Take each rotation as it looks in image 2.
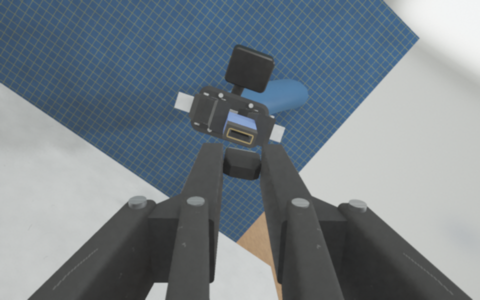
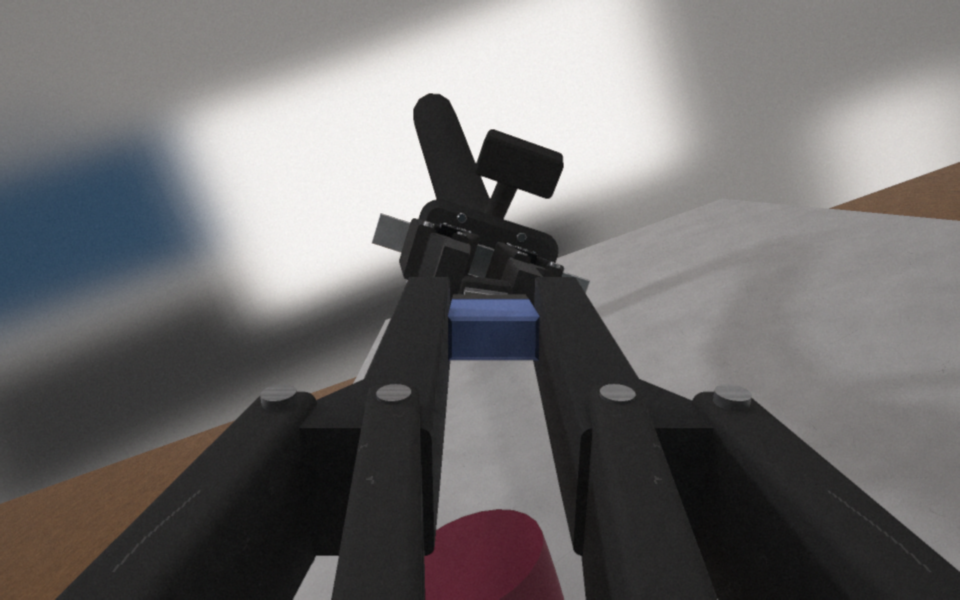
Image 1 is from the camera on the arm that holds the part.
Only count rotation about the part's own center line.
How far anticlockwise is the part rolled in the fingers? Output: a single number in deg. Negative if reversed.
10
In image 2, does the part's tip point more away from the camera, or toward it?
toward
